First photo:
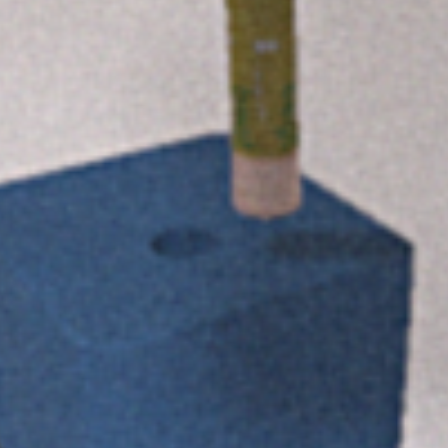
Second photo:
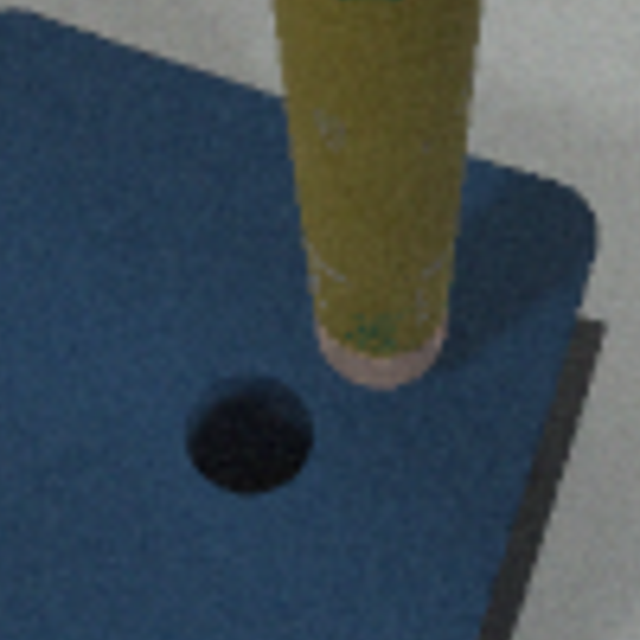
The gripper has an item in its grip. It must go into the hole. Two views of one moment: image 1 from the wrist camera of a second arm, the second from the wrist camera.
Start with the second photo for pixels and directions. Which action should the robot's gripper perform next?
Shift the item 13.0 mm to the left and 9.2 mm toward the bottom of the picture. Then guide it straight in.
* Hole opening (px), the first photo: (183,242)
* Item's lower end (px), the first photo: (267,206)
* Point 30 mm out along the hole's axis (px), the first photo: (174,90)
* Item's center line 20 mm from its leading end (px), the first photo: (264,103)
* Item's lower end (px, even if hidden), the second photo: (381,330)
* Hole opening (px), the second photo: (248,433)
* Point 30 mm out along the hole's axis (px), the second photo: (218,355)
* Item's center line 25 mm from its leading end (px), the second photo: (379,245)
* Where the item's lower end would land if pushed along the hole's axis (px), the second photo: (381,351)
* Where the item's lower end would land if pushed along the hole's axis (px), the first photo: (267,245)
